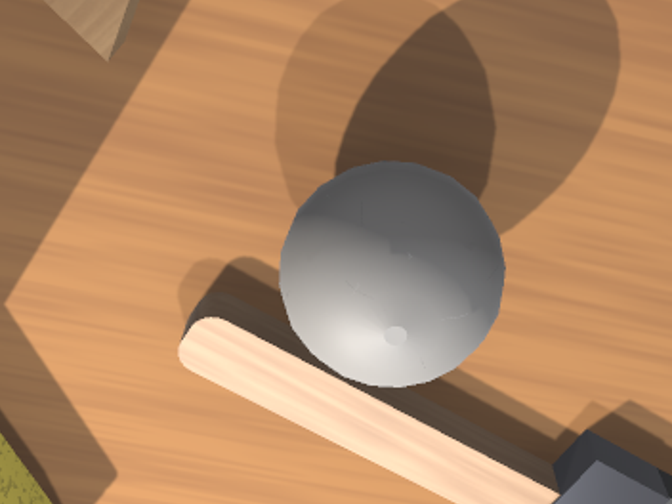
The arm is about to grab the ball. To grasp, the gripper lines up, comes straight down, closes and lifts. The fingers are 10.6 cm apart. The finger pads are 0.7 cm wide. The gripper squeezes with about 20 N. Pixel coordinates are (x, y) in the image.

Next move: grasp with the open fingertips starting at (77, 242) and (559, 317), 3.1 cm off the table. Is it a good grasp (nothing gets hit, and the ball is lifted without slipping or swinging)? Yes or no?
Yes
